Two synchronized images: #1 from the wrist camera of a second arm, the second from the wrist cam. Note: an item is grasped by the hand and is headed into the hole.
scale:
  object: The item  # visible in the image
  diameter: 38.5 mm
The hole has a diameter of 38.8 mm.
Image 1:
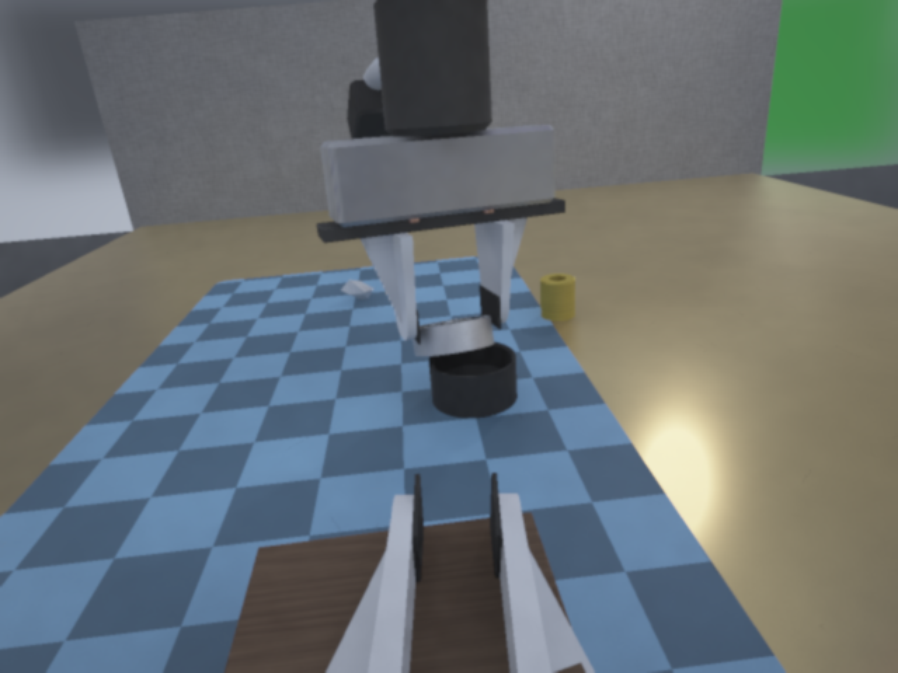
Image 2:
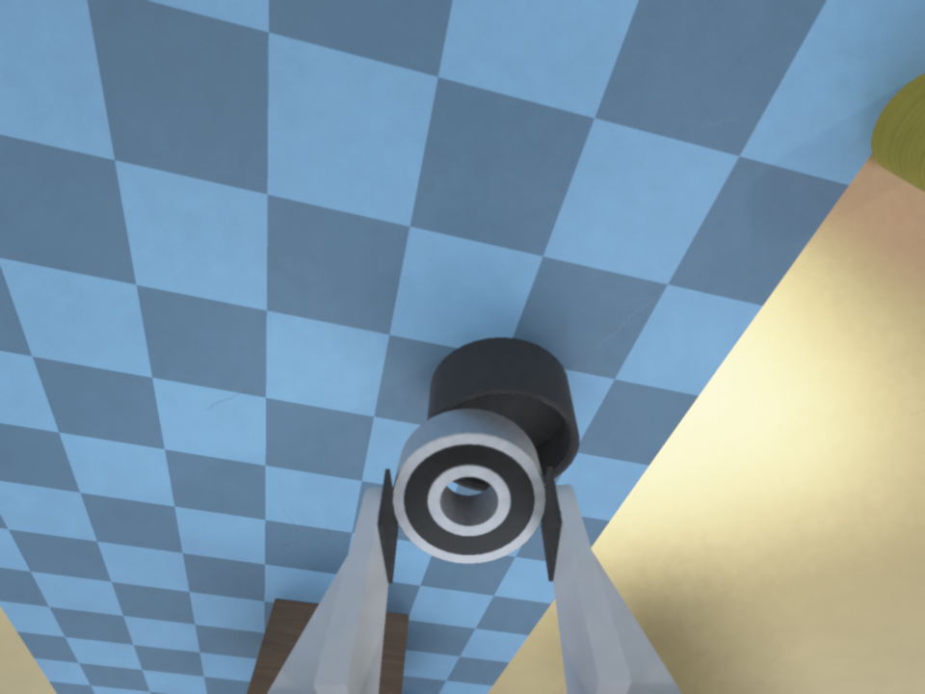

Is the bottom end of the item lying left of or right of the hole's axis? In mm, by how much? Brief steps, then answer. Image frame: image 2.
Leading end at (468, 472), hole at (501, 445)
Gap along the axis ≈ 7.5 mm
Pushed straight in, it lands at (468, 451)
Its miss has a component of 33.0 px left
Scale that way ≈ 3.55 px/mm
Offset = 33.0 / 3.55 = 9.3 mm
Answer: 9.3 mm left

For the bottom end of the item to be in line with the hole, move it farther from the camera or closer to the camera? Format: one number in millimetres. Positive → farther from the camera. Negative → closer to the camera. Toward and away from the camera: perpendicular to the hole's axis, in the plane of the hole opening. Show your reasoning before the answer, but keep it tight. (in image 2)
Image 2: leading end at (468, 472), hole at (501, 445)
Image 1: leading end at (454, 348), hole at (471, 357)
Let g be the gap along the axis, d the offset away from image 2's camera, and s the offset to the right in image 2
s ≈ -9.3 mm
In image 2 it looks 6.8 mm out along the axis: 0.75 g + 0.66 d + 0.03 s = 6.8
In image 1 it looks 4.6 mm out along the axis: 0.91 g - 0.39 d + 0.15 s = 4.6
Solving: g = 7.5 mm, d = 2.2 mm
Answer: -2.2

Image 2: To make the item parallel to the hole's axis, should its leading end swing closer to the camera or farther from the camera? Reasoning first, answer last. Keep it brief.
If it were straight, the item would be seen about 52° from end-on
It's seen about 33° from end-on
Its back end leans 52 - 33 = 19° closer to the camera, so its leading end points farther from the camera
Answer: Closer
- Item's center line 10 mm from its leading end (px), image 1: (451, 328)
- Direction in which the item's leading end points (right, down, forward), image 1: [0.16, 0.99, 0.07]
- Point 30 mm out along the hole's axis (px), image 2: (506, 543)
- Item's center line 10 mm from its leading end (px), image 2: (469, 494)
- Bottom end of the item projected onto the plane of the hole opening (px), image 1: (455, 363)

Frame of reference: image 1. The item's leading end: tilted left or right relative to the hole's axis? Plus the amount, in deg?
5° right

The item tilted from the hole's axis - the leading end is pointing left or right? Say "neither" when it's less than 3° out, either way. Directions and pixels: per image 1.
Right
